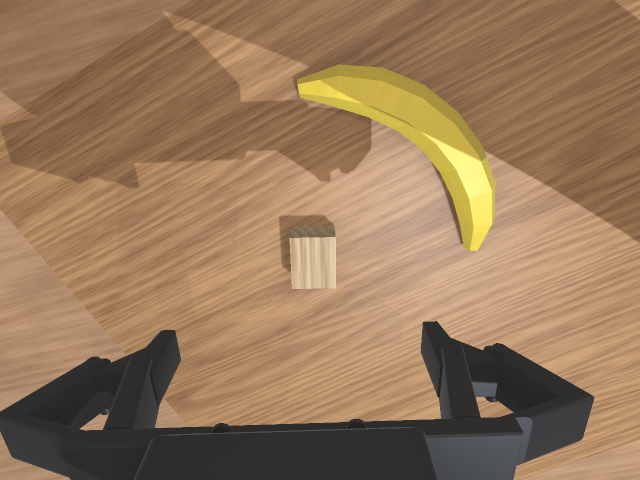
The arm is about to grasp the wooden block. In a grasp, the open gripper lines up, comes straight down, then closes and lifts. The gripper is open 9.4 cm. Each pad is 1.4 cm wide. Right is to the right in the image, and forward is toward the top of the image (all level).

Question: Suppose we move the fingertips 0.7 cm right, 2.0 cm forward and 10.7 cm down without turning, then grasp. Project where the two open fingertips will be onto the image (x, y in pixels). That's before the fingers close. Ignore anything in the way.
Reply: [240, 209] and [394, 204]

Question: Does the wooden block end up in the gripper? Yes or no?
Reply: No

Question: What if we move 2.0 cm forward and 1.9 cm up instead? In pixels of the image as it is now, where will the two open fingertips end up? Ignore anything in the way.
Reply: [152, 332] and [441, 322]

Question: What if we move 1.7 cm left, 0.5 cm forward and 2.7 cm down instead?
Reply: [157, 297] and [370, 290]
